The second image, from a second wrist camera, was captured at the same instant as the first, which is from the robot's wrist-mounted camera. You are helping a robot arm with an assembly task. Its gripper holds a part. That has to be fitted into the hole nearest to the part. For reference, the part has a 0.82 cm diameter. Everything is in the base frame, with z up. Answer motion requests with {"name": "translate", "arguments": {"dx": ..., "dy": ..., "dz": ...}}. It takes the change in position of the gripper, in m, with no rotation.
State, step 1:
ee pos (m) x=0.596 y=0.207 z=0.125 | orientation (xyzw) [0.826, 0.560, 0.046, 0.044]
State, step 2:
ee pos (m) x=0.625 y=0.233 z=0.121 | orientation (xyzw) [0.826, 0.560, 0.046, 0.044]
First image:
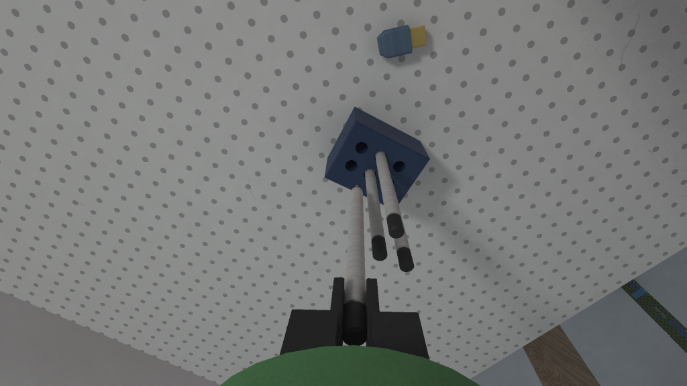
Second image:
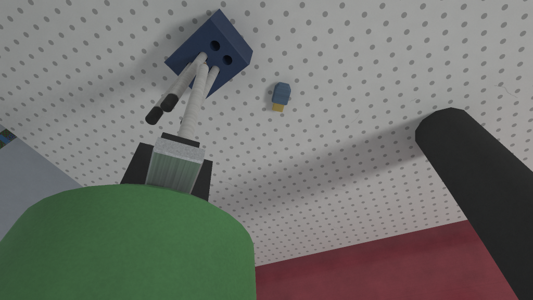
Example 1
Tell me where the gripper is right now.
x=0.625 y=0.233 z=0.121

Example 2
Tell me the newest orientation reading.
[0.826, 0.560, 0.046, 0.044]

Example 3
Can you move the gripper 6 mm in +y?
{"name": "translate", "arguments": {"dx": 0.000, "dy": 0.006, "dz": 0.000}}
